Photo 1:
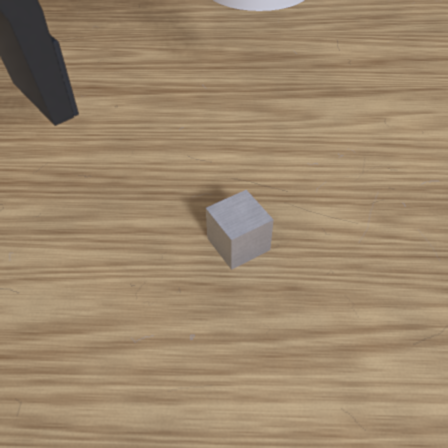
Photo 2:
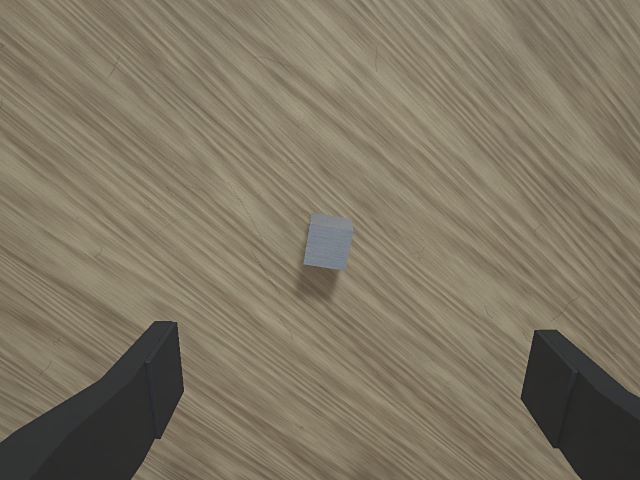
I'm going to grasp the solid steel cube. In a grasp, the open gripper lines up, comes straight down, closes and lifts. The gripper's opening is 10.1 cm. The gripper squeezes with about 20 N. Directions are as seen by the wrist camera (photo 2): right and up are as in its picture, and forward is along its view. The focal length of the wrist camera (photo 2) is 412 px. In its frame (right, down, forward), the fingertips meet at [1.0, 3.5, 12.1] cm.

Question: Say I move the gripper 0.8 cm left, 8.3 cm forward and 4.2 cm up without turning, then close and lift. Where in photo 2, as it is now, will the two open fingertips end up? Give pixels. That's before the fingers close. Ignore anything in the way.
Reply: [220, 224] and [425, 228]

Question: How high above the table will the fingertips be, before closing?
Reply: 1.0 cm

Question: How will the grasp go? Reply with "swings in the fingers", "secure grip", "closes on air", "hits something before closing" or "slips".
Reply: secure grip

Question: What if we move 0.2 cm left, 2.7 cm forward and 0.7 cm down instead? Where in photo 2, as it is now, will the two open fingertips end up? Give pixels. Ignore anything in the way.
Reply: [199, 354] and [482, 361]

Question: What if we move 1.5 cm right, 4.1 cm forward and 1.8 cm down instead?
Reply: [254, 373] and [512, 379]

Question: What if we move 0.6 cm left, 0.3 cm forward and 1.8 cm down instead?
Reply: [163, 413] and [500, 420]

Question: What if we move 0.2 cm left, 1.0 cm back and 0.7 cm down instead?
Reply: [161, 392] and [536, 401]
